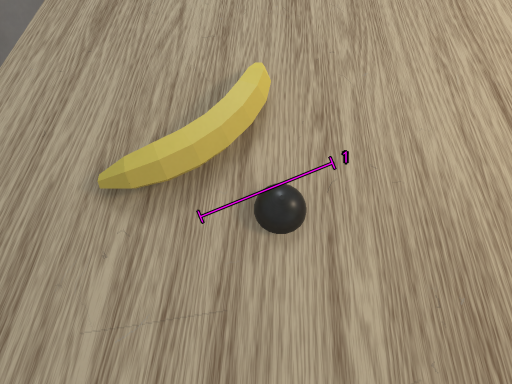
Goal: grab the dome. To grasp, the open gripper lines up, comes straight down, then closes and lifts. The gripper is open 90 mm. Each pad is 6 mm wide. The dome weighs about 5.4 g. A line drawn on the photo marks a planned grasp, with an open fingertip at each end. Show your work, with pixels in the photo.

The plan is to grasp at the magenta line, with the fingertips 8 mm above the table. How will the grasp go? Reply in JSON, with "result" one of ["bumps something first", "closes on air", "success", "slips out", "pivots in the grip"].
Open fingertips: [200, 216] and [332, 163]
Way in: clear.
The fingers overlap it by 5 mm from their tips.
They meet a corner or a slope.
That's too steep for friction to hold.
Answer: {"result": "slips out"}
